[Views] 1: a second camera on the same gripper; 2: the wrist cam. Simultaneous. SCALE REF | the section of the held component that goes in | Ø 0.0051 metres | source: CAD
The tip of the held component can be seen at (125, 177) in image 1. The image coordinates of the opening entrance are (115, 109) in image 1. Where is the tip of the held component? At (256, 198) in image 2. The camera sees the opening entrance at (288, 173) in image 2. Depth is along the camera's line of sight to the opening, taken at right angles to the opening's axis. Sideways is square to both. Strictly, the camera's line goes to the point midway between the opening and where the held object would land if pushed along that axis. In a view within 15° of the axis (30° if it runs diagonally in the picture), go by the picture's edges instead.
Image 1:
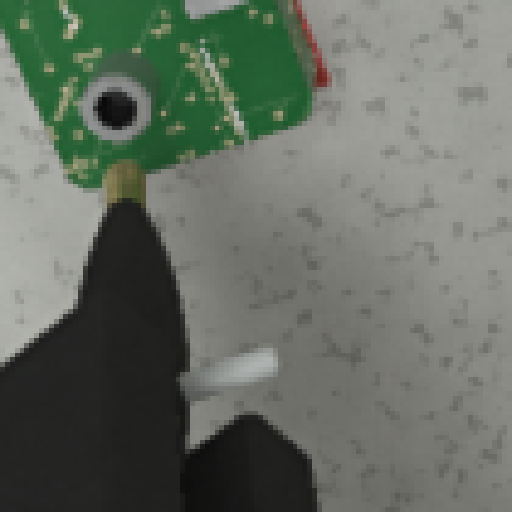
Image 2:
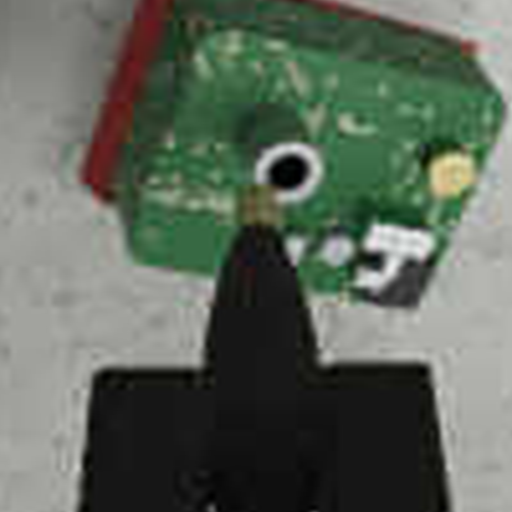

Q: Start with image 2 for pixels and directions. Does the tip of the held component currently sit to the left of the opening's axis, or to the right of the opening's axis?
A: left
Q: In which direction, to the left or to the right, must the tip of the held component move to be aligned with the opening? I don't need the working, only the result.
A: right
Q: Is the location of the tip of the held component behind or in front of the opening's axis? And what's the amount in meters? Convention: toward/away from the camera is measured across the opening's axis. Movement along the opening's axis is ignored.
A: in front, 0.0042 m
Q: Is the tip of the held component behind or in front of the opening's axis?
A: in front
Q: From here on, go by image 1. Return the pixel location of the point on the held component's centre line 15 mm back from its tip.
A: (127, 243)
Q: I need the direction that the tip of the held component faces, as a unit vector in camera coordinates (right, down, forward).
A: [-0.01, -0.58, 0.81]
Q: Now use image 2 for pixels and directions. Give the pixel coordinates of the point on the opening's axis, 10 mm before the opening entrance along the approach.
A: (307, 213)
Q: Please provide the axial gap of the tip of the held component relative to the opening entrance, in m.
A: 0.0086 m
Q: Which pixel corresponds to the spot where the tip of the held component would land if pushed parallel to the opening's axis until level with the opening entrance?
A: (241, 163)
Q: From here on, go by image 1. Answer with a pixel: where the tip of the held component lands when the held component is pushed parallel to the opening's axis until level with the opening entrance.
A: (133, 152)
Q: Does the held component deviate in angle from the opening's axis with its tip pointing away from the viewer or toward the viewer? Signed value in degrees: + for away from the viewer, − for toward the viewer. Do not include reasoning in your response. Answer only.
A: -5
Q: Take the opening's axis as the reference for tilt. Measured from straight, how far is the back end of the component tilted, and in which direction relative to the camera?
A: 5°, away from the camera
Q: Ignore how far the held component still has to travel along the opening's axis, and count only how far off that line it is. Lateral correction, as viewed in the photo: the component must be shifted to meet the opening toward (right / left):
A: Left
